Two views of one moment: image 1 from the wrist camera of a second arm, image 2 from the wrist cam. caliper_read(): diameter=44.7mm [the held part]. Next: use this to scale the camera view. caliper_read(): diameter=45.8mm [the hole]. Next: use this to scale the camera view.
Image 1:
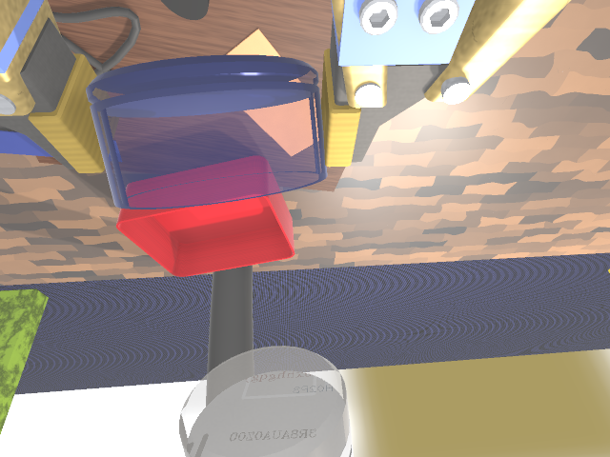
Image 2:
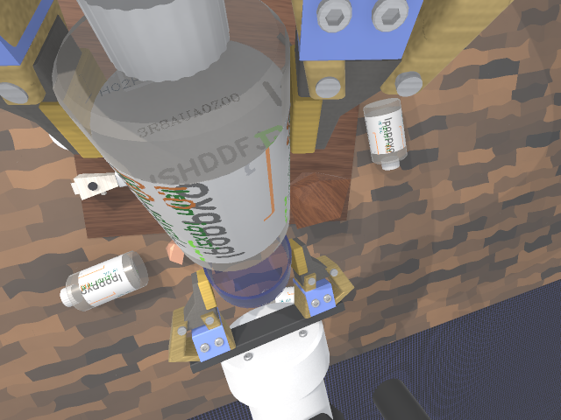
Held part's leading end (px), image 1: [263, 390]
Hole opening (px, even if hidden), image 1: [226, 186]
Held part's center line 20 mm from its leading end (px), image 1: [273, 449]
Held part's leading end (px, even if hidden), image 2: [232, 217]
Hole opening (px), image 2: [247, 254]
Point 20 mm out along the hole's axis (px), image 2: [242, 240]
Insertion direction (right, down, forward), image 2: [0.01, 0.47, 0.89]
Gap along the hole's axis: 55 mm
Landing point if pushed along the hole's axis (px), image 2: [246, 262]
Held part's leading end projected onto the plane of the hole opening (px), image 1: [230, 188]
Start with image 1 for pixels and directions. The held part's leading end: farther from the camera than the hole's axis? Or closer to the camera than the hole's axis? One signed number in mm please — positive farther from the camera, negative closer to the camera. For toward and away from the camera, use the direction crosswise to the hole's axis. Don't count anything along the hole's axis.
-5
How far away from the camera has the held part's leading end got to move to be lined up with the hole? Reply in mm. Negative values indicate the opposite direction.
5
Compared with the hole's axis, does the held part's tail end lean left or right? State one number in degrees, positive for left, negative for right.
-1
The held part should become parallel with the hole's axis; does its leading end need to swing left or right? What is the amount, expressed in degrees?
Right, 1 degree
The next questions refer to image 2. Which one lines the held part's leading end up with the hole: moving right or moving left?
Right
